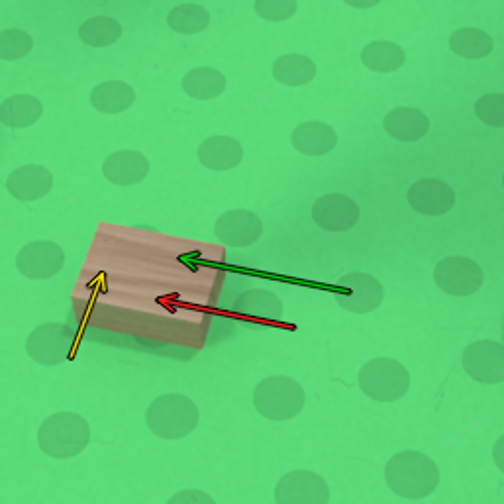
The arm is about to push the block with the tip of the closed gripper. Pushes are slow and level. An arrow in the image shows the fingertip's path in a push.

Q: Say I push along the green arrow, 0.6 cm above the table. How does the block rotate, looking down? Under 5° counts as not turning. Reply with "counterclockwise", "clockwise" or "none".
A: counterclockwise
